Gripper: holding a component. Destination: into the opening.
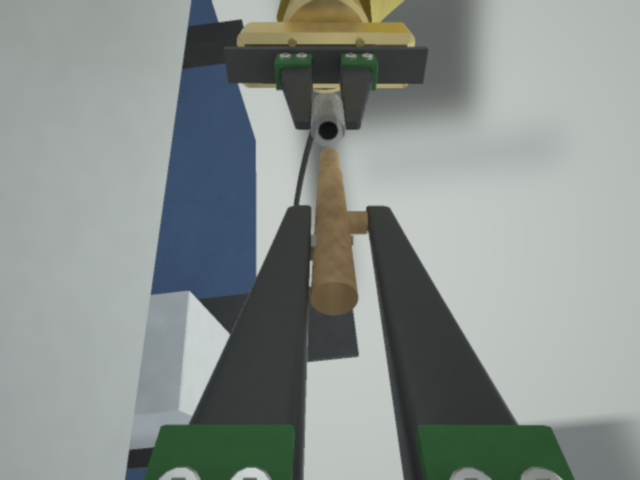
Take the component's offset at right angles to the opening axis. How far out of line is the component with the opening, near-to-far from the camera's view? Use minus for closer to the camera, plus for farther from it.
-1.3 mm

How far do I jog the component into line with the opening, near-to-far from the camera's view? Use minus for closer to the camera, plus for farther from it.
+1.3 mm

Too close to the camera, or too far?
Too close.
